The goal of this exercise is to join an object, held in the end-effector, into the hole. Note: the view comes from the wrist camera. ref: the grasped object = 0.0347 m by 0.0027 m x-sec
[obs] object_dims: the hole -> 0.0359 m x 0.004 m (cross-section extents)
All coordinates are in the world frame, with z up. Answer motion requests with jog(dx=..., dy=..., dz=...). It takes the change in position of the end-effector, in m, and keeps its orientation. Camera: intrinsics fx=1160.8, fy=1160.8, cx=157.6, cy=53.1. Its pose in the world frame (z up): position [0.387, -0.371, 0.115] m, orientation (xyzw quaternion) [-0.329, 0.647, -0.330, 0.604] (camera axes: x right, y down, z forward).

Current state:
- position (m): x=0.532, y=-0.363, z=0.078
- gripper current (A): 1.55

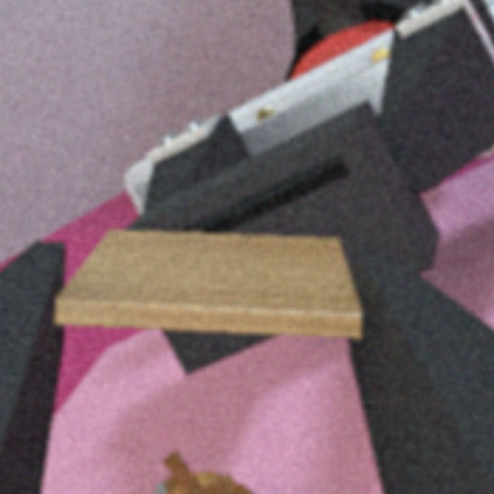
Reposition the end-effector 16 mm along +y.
jog(dx=0.000, dy=0.016, dz=0.000)
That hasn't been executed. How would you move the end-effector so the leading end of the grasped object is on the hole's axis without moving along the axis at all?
jog(dx=0.000, dy=0.000, dz=0.000)
